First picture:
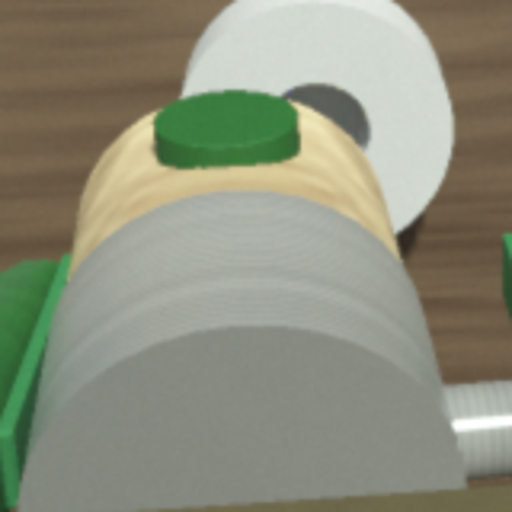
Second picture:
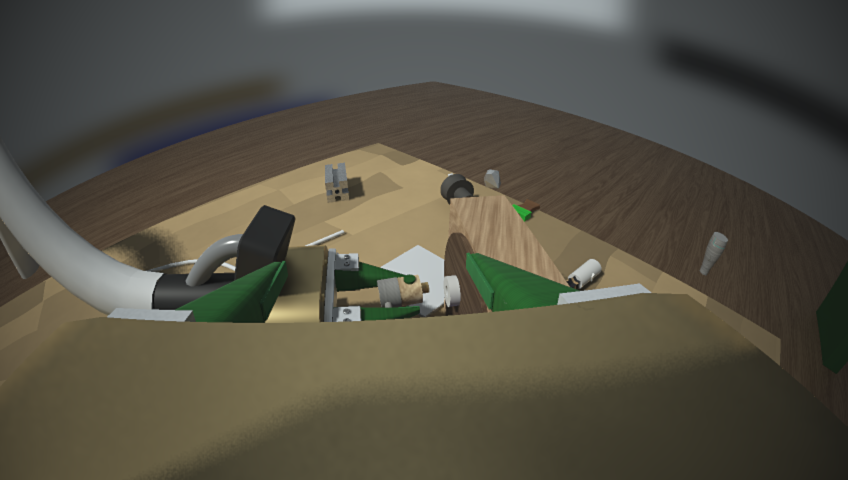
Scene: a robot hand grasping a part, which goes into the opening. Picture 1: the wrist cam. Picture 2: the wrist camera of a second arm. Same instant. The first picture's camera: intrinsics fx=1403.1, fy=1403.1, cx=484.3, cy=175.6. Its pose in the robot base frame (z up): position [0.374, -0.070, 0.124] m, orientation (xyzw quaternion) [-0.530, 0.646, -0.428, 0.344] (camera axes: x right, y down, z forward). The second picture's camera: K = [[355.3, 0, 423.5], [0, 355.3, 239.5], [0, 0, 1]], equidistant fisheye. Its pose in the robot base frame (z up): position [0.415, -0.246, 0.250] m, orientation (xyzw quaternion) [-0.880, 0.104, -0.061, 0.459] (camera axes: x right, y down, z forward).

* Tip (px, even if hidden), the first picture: [234, 193]
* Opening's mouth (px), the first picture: [316, 134]
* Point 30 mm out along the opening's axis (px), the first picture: [325, 328]
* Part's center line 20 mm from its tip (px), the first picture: [241, 352]
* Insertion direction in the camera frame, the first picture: [-0.13, -0.39, 0.91]
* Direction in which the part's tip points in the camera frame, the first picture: [-0.18, -0.43, 0.89]
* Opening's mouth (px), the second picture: [446, 291]
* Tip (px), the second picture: [428, 287]
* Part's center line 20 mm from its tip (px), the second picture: [399, 292]
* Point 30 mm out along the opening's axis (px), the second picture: [403, 296]
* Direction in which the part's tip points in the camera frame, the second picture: [0.98, -0.15, 0.16]
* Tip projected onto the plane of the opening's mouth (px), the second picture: [445, 285]
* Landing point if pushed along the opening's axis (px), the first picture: [239, 130]
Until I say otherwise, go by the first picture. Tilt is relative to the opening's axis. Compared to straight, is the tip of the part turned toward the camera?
Yes
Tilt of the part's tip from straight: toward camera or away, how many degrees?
Toward, 2°
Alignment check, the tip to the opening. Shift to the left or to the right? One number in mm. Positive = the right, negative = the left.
5.8
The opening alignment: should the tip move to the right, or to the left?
Right
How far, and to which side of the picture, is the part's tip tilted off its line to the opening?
3° to the left
